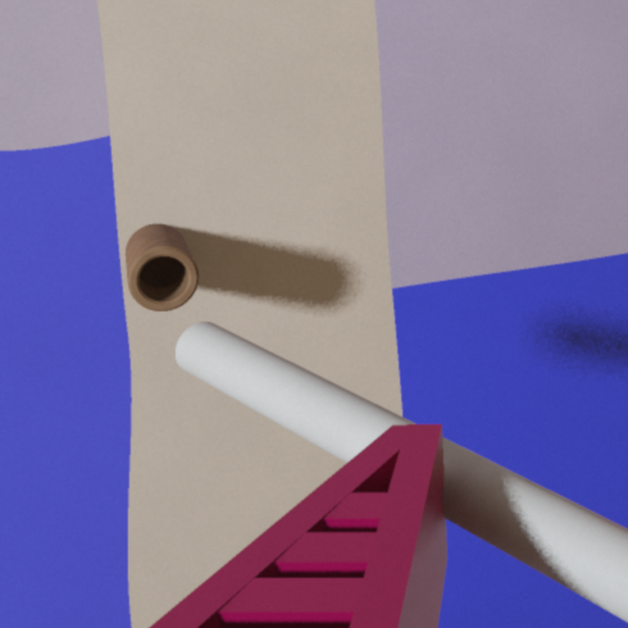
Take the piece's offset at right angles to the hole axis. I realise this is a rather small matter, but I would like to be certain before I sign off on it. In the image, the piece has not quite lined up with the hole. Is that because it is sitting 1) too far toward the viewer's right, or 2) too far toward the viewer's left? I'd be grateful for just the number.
1
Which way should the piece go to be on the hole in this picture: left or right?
left
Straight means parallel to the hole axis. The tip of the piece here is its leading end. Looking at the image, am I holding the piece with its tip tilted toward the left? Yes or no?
Yes
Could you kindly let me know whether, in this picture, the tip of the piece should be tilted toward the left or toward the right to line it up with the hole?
The tip should be tilted toward the right.
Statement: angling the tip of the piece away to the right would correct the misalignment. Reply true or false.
true
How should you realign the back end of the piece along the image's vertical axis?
Tilt it up
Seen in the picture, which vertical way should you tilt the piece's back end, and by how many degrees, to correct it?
Up, 7°
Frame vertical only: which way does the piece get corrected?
Toward the top
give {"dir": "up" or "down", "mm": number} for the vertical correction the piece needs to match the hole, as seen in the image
{"dir": "up", "mm": 3}
